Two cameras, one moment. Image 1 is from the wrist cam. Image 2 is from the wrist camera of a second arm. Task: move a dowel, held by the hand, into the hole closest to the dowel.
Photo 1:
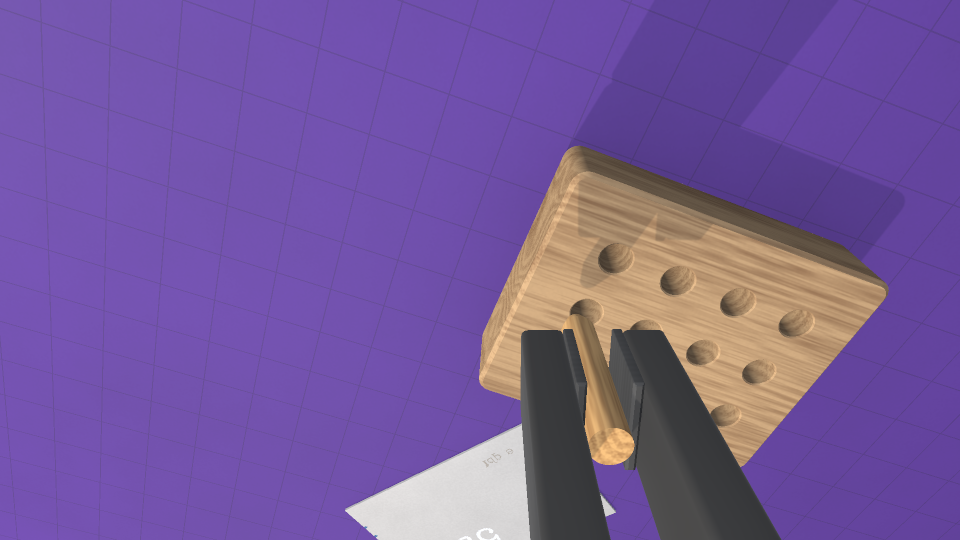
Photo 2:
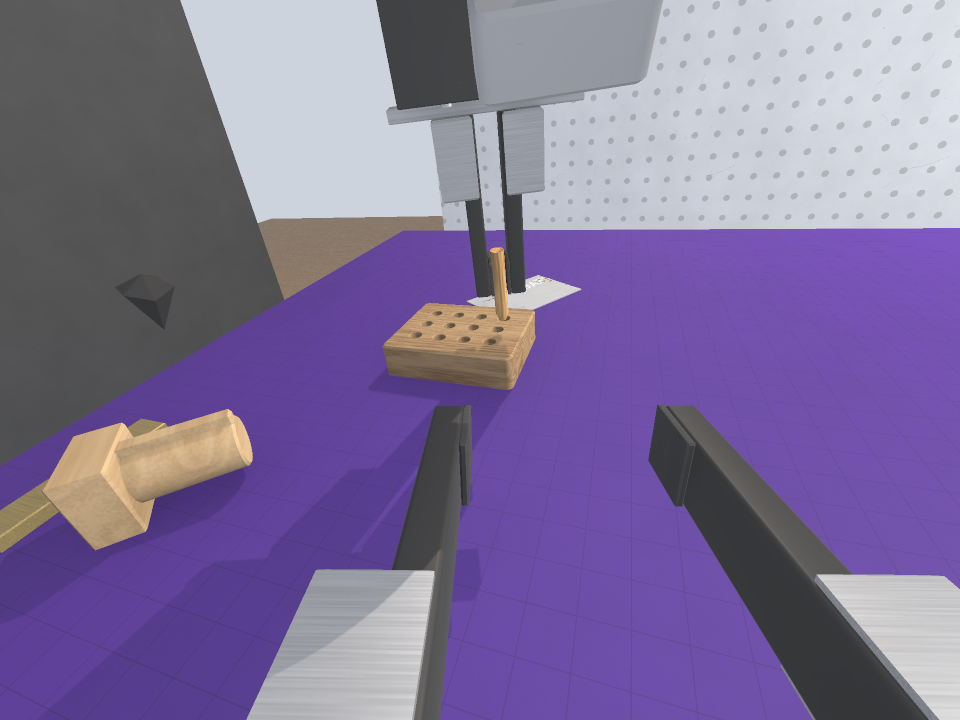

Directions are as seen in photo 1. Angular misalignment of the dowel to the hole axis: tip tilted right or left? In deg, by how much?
Left, 3 degrees
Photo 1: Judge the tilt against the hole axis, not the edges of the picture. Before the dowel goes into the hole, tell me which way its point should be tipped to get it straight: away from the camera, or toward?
Toward
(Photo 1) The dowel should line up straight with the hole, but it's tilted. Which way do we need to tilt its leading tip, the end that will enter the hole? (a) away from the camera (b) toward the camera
b
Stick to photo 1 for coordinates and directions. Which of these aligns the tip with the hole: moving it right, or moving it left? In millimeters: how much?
Right, 3 mm
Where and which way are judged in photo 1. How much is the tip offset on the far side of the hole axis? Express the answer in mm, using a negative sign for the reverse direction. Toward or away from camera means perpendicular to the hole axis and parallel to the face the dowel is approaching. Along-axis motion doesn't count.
-4
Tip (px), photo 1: [575, 321]
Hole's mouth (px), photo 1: [586, 313]
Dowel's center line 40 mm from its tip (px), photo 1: [605, 428]
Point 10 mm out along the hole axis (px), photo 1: [591, 336]
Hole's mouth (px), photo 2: [496, 329]
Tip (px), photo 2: [502, 318]
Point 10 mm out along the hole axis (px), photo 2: [496, 315]
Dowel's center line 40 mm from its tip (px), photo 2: [497, 258]
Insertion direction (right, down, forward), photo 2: [0.08, 0.85, 0.51]
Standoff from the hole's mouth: 9 mm
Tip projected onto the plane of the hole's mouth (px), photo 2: [503, 330]
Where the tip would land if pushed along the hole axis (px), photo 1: [572, 303]
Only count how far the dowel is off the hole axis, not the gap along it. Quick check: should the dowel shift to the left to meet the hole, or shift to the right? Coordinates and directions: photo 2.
It should shift to the left.
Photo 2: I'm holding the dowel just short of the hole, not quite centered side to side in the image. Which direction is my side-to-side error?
Rightward.
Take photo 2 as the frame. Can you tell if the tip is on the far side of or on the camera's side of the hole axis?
Camera's side
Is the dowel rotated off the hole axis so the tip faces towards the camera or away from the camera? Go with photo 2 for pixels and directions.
Away
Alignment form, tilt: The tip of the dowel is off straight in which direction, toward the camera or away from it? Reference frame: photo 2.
The tip is off straight by 6° away from the camera.
